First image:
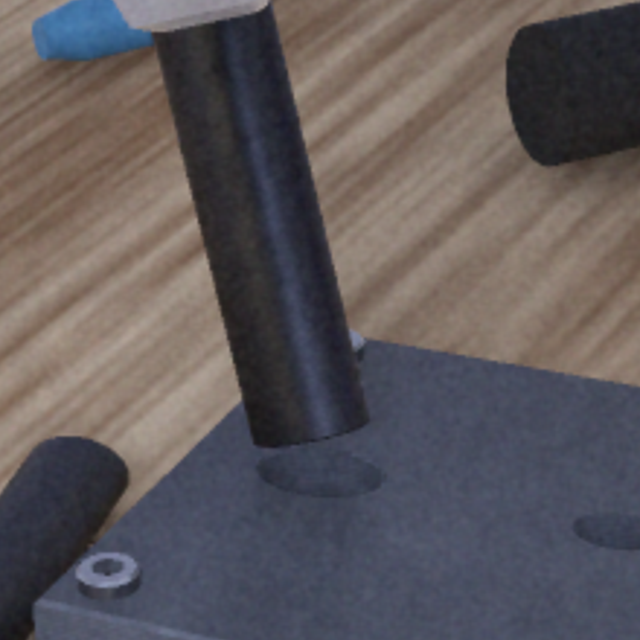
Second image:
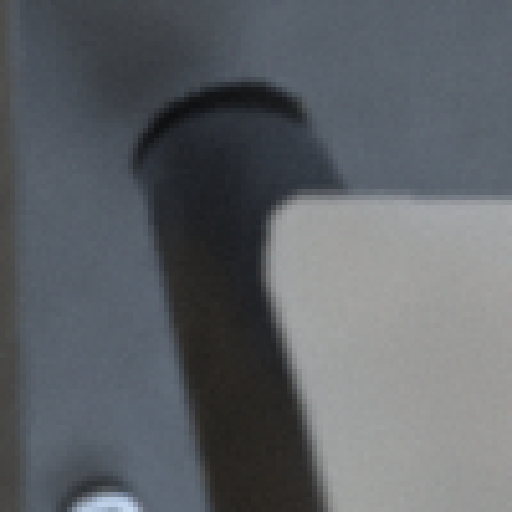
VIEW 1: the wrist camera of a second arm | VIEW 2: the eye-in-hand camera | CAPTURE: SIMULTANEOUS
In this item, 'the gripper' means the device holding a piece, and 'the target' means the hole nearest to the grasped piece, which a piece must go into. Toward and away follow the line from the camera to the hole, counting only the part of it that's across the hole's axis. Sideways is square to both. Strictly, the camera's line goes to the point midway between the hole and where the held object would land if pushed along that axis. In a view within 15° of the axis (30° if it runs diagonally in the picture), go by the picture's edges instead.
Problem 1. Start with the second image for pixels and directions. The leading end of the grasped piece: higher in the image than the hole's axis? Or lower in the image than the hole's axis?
Lower
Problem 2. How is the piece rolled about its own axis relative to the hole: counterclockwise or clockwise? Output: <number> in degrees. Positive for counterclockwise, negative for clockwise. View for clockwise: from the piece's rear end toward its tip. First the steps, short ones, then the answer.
Across its tip, its midline runs from [141, 175] to [332, 175]
Matched to the hole, that would run from [141, 180] to [333, 171]
So it's rolled about 3° clockwise
Final answer: -3
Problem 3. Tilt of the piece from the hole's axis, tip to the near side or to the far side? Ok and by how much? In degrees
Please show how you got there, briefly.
Tip at [237, 175]
10 mm back along its center line: [253, 218]
If it were straight, that would be at [303, 239]
The difference has a component of 43.6 px to the near side
At about 12.56 px/mm, that's 43.6 / 12.56 = 3.5 mm
Its rear end leans asin(3.5 / 10) = 20° that way, so its tip points to the far side
Final answer: Far side, 20 degrees
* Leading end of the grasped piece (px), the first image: [311, 433]
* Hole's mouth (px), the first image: [321, 472]
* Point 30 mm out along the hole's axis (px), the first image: [316, 199]
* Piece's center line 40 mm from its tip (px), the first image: [217, 43]
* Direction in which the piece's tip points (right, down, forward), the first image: [0.26, 0.93, 0.27]
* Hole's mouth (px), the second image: [224, 147]
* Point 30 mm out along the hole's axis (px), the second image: [434, 353]
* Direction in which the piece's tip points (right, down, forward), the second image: [0.03, -0.40, 0.92]
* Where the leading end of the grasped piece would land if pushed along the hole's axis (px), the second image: [211, 150]
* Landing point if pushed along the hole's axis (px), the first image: [312, 470]
